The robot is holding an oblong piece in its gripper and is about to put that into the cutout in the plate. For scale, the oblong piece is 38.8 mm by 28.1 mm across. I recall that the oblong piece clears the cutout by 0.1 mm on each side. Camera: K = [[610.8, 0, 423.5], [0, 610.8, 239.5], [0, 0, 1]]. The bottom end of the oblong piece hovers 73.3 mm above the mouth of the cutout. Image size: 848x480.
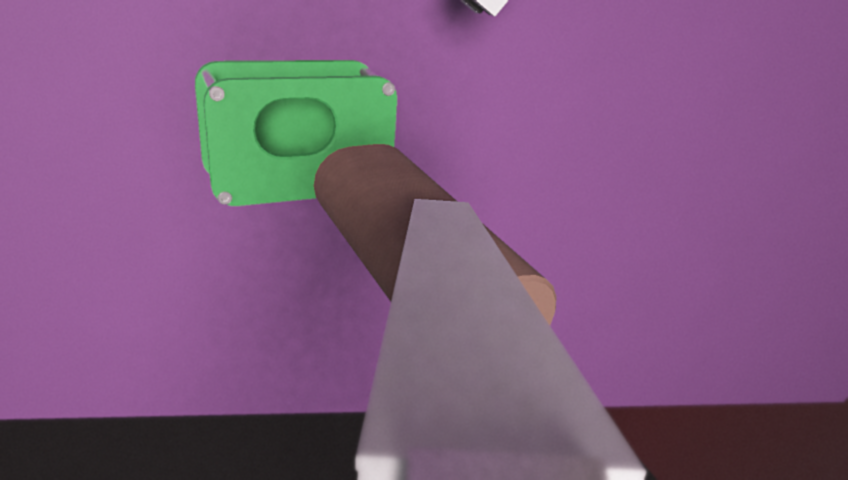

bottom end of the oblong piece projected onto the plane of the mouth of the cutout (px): [311, 122]
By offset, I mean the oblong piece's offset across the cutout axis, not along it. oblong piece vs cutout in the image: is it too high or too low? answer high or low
high
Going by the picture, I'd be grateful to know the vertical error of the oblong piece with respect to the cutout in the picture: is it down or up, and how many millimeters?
Up, 2.3 mm
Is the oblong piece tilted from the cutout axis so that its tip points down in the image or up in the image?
up
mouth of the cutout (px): [297, 129]
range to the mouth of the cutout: 30.2 cm
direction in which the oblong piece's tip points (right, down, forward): [-0.44, -0.47, 0.77]
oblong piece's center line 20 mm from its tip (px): [381, 200]
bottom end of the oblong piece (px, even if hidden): [361, 178]
